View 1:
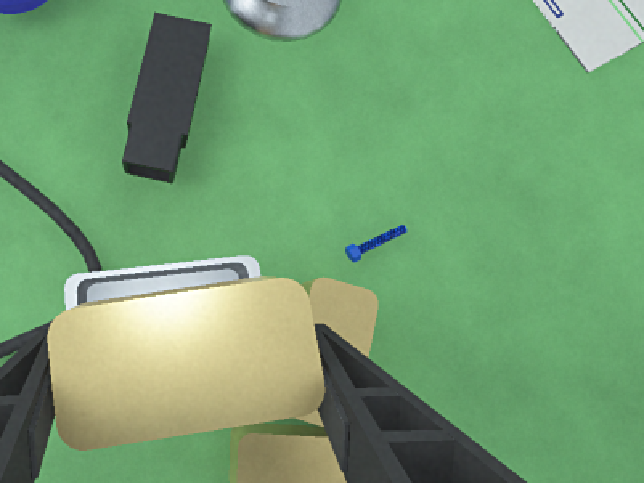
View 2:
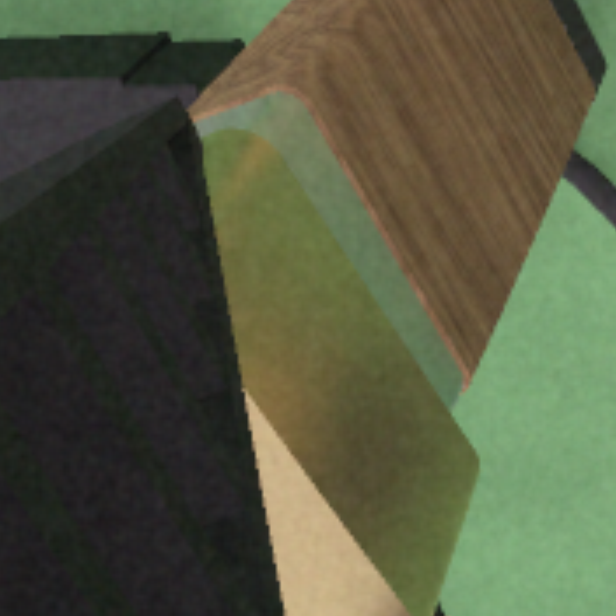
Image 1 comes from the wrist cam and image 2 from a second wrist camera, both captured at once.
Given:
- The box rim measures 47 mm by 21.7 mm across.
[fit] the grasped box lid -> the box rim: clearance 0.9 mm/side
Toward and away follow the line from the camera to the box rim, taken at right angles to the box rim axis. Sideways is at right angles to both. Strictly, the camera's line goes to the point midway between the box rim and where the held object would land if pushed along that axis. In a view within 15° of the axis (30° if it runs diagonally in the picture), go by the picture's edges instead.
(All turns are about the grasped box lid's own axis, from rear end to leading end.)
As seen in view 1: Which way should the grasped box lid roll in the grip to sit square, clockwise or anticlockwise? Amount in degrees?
7 deg clockwise
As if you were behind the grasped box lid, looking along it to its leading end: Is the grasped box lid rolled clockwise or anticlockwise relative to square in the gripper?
anticlockwise
